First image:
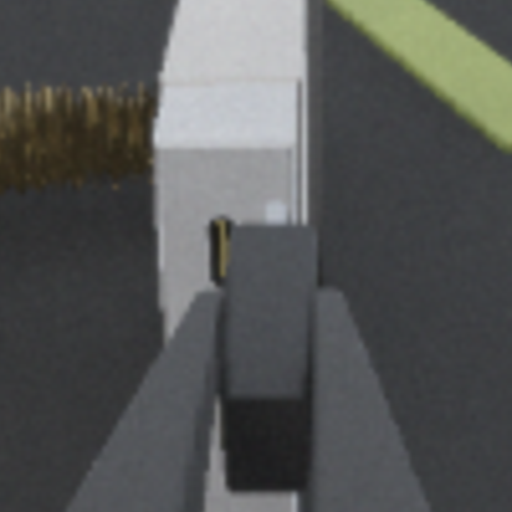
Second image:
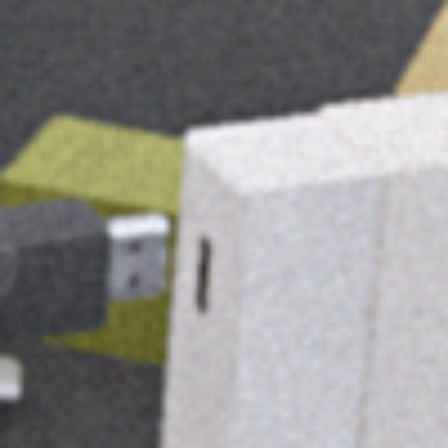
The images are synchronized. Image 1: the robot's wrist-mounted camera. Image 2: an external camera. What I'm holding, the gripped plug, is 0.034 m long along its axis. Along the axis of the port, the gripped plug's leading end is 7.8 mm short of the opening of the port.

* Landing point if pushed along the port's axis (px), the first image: (277, 201)
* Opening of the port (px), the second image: (203, 275)
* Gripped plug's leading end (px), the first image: (275, 238)
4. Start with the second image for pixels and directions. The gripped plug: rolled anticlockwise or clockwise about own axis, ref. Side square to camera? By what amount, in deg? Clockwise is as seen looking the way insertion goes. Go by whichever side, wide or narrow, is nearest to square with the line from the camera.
27.8° clockwise
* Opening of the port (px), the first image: (222, 253)
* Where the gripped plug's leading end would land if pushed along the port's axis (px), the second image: (232, 244)
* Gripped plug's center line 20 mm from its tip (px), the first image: (270, 352)
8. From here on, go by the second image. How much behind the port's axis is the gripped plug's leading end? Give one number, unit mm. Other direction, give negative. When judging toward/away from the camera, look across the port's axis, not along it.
-7.9
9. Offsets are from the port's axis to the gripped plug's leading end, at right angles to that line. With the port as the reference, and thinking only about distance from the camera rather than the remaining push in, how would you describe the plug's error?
Closer to the camera than the target
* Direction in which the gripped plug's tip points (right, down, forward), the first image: [0.00, -0.54, 0.84]
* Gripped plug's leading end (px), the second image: (160, 254)
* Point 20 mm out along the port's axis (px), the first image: (211, 360)
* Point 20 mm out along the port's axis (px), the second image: (18, 300)
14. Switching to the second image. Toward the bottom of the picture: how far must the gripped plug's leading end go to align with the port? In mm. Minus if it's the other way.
2.7
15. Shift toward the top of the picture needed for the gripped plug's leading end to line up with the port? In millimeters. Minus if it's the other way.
-2.7
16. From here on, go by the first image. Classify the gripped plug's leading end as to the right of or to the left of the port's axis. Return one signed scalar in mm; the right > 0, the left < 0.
5.1
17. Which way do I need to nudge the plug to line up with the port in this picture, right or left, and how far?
Left, 5.1 mm
